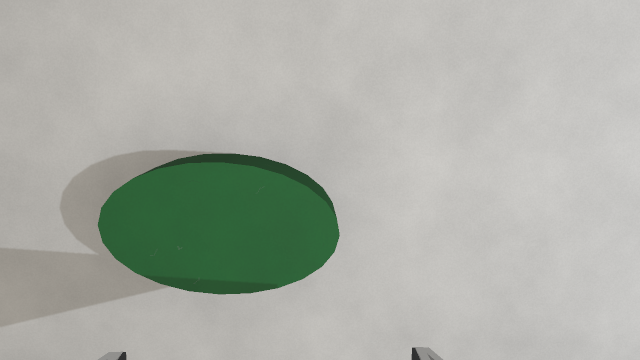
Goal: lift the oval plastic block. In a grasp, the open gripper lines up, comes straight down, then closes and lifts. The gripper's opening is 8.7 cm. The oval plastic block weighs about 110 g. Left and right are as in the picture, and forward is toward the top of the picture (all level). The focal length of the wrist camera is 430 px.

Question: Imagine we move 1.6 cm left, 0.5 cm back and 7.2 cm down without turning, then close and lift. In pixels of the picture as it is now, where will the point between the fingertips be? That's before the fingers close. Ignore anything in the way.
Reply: (248, 275)

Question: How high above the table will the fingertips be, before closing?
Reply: 0.7 cm

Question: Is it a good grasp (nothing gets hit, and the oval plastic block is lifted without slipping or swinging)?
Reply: No
